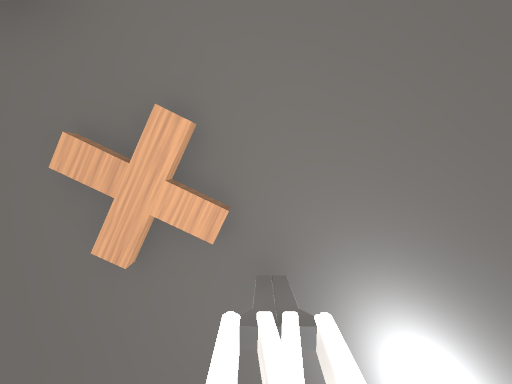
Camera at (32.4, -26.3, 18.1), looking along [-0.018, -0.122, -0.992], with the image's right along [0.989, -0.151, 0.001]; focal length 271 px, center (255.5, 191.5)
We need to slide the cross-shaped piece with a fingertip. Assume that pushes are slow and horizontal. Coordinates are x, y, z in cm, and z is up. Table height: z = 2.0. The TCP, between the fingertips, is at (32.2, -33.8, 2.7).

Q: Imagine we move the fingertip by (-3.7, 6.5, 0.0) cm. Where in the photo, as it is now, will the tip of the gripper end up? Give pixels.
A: (190, 185)

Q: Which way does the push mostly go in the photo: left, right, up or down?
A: up

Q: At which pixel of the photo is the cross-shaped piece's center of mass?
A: (144, 188)

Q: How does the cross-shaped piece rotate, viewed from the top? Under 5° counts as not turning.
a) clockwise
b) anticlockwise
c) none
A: b

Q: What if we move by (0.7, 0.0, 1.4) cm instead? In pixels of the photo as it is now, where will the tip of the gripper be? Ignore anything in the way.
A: (285, 293)
